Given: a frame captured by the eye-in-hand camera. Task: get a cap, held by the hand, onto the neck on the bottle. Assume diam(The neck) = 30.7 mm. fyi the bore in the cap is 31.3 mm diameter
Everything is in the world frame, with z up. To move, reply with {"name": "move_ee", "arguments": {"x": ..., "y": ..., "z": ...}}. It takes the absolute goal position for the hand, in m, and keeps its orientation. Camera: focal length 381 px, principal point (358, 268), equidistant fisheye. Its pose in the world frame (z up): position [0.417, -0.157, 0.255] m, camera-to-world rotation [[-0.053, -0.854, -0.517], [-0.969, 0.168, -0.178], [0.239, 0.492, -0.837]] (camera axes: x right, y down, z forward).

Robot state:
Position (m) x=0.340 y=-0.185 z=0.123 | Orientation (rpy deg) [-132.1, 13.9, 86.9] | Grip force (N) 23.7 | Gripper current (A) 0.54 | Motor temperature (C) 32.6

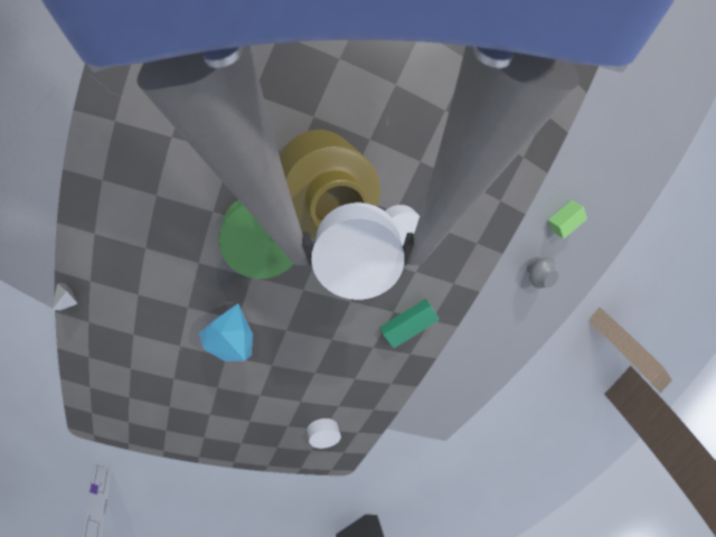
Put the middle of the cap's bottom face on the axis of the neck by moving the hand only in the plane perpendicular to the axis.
{"name": "move_ee", "arguments": {"x": 0.339, "y": -0.186, "z": 0.123}}
